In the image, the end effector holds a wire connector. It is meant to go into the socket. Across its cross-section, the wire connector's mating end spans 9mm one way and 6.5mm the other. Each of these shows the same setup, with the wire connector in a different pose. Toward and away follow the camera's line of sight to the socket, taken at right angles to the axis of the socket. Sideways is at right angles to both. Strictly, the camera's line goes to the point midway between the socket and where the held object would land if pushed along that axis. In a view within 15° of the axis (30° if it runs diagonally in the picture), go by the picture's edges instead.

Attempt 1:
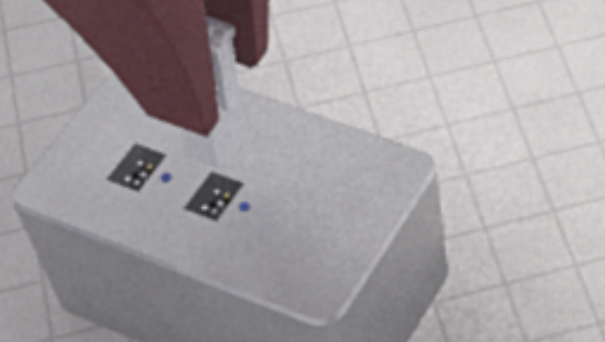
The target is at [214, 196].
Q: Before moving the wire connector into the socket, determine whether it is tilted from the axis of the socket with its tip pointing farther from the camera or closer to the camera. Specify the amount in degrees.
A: 5° closer
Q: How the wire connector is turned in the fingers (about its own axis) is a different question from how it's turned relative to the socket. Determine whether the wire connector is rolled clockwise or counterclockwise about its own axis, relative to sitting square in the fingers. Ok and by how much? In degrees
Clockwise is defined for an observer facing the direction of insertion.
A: 0°

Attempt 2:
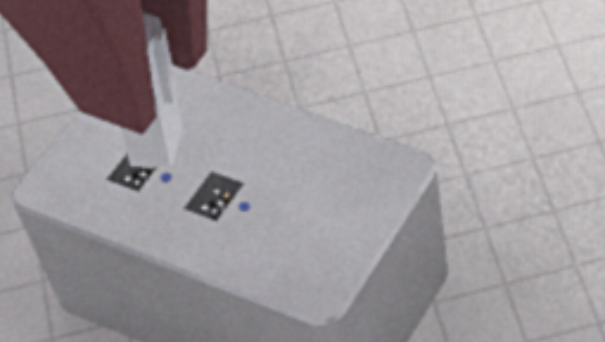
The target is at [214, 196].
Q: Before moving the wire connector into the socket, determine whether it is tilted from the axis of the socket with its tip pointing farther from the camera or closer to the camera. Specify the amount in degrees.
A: 5° closer
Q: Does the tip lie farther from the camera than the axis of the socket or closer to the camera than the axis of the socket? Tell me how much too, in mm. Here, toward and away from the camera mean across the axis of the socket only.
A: 6.6 mm closer
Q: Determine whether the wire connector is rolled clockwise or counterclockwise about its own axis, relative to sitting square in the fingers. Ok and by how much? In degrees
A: 22° counterclockwise

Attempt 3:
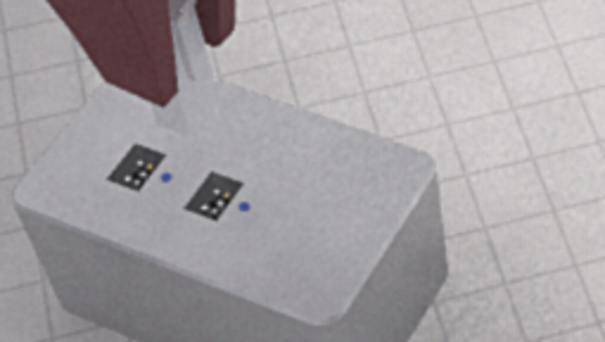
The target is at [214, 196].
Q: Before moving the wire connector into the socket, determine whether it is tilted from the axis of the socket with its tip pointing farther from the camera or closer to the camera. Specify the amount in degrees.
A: 0°
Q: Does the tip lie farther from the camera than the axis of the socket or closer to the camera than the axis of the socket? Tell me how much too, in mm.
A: 1.4 mm closer
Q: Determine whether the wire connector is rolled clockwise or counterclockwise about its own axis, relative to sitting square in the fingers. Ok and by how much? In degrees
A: 5° counterclockwise

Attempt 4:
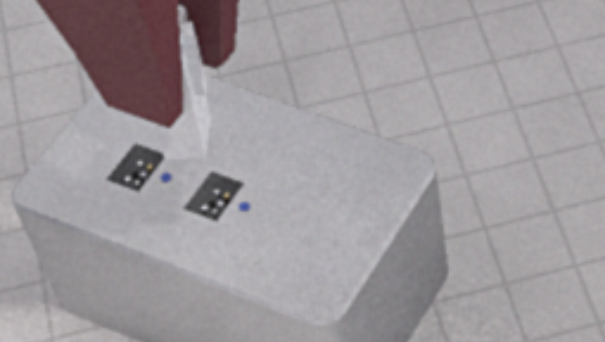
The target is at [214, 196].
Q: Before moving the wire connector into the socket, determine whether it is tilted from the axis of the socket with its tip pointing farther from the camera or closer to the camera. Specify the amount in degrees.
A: 2° closer
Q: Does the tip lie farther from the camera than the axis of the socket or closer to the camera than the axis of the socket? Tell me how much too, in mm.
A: 6.8 mm closer
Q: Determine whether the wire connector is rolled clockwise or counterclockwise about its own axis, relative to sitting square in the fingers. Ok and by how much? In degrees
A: 28° counterclockwise

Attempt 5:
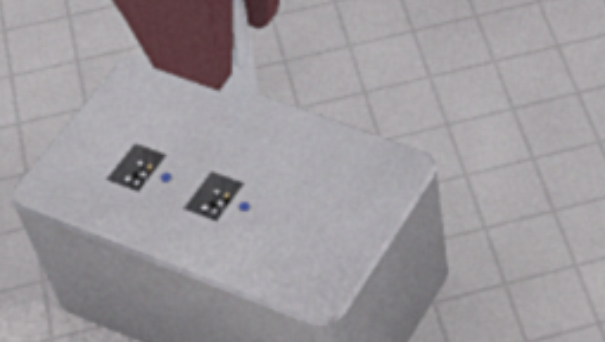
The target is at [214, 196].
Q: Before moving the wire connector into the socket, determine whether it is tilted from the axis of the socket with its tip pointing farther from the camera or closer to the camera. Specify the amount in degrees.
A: 3° closer
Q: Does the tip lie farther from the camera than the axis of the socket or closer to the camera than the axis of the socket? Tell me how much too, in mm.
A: 6.1 mm closer
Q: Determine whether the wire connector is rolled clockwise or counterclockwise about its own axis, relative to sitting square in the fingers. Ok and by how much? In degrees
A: 1° counterclockwise

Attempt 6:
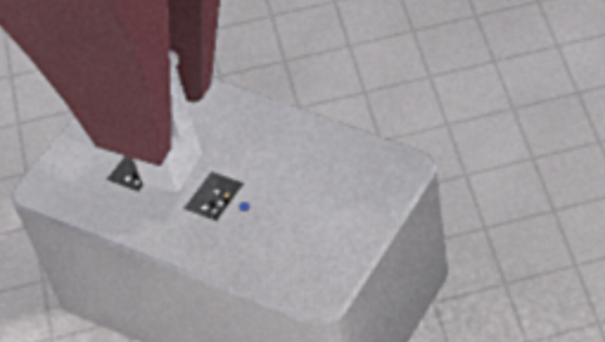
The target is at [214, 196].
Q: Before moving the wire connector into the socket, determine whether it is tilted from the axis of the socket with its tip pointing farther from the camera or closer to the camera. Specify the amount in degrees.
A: 0°
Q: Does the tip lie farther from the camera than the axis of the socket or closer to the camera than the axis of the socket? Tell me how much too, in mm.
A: 1.8 mm closer
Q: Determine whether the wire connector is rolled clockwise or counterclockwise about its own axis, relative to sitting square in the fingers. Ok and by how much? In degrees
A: 0°

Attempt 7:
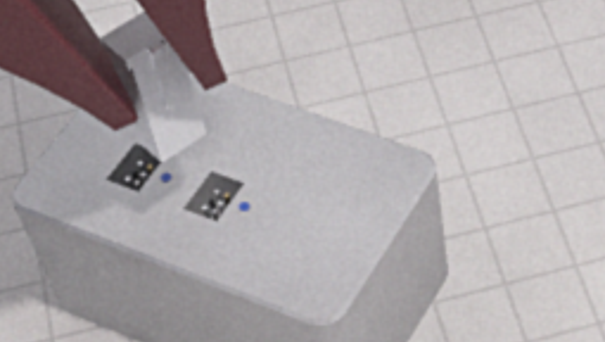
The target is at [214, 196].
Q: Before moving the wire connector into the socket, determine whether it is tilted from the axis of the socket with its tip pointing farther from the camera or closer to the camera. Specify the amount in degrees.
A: 2° closer
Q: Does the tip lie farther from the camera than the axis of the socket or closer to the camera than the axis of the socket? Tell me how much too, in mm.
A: 1.2 mm closer
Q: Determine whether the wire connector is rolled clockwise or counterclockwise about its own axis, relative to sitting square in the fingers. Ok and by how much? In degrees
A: 24° counterclockwise
